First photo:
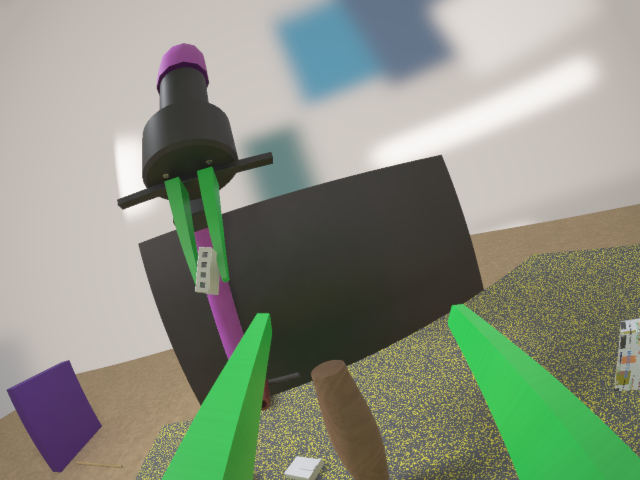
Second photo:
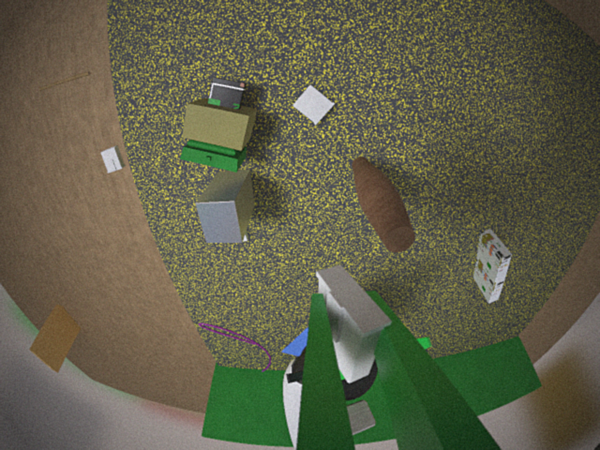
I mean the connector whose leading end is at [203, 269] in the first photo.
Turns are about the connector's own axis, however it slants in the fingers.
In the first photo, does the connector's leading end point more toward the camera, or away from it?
toward
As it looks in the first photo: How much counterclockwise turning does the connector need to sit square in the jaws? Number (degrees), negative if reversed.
20.3
